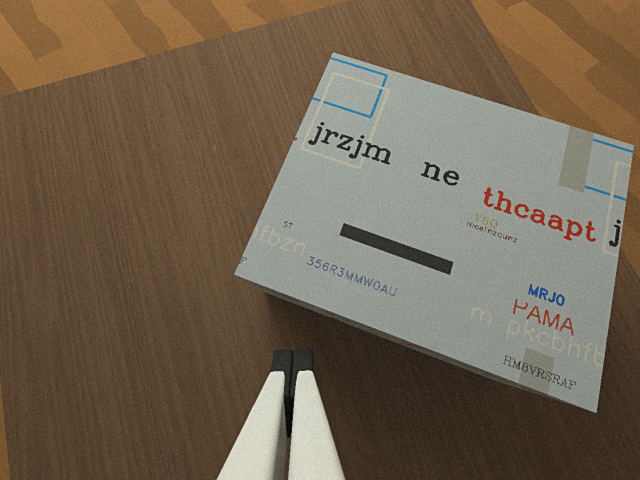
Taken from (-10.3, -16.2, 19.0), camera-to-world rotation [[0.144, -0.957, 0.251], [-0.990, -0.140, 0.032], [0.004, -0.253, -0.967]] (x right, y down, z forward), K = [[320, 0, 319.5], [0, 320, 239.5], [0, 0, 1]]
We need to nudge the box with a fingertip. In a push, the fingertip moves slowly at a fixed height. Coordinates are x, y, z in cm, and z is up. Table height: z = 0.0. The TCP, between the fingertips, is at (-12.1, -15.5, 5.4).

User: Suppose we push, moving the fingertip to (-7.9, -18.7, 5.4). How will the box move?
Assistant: It slides along with almost no turn.

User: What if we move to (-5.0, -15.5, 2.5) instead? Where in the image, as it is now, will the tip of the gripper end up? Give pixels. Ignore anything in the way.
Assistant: (319, 221)
